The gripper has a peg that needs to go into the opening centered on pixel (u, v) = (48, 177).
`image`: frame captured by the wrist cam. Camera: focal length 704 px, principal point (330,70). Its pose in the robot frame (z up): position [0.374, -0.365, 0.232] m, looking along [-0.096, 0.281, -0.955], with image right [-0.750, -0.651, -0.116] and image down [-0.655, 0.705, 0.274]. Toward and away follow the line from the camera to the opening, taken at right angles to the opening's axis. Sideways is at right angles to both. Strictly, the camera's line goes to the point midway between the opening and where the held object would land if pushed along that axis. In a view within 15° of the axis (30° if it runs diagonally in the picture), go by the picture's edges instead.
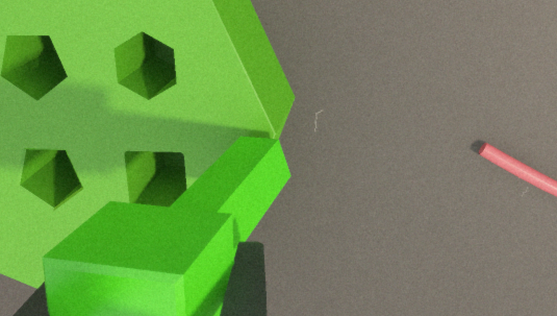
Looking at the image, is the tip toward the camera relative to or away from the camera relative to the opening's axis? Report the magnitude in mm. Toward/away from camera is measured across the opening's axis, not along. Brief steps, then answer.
Tip at (261,162), opening at (48,177)
Gap along the axis ≈ 2.9 mm
Pushed straight in, it lands at (263,157)
Its miss has a component of 152.8 px toward the camera
Scale that way ≈ 3.37 px/mm
Offset = 152.8 / 3.37 = 45.3 mm
=> toward, 45.3 mm

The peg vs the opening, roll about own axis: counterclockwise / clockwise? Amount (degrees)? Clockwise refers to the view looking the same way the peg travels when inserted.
clockwise, 1°

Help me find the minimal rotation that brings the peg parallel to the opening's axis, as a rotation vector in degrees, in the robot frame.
[3, -5, 0]

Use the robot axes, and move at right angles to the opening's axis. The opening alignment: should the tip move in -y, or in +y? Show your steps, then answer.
Move right ≈ -38.8 mm, along [-1.00, 0.00, 0.00]
Move away from the camera ≈ 45.3 mm, along [0.00, 1.00, 0.00]
y: -38.8 × 0.0 + 45.3 × 1.0 = 45.3 mm
=> +y

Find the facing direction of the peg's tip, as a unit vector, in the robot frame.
[-0.09, -0.05, -0.99]

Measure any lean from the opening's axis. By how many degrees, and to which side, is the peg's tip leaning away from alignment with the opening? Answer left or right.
5 degrees, right

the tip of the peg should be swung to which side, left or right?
left

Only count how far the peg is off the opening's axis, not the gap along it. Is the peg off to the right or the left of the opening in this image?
The right

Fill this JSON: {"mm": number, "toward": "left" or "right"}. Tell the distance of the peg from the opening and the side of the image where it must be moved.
{"mm": 38.8, "toward": "left"}

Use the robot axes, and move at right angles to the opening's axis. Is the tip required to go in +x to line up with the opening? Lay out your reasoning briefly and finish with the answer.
Move right ≈ -38.8 mm, along [-1.00, 0.00, 0.00]
Move away from the camera ≈ 45.3 mm, along [0.00, 1.00, 0.00]
x: -38.8 × -1.0 + 45.3 × 0.0 = 38.8 mm
=> yes

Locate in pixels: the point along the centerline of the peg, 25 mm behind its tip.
(225,204)

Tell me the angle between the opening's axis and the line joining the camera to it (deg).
37°

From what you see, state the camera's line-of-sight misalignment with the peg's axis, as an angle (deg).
29°

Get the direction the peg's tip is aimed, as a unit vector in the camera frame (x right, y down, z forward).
[0.22, -0.25, 0.94]

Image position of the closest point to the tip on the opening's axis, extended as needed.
(42,181)
